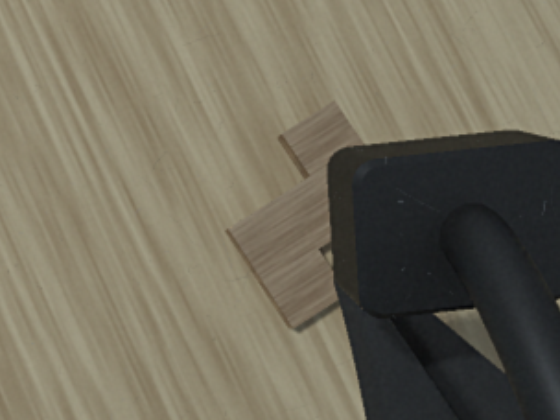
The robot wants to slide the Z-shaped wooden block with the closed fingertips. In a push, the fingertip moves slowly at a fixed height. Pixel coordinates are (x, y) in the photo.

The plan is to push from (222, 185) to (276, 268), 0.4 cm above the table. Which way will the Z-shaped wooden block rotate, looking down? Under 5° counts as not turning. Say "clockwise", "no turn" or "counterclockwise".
counterclockwise
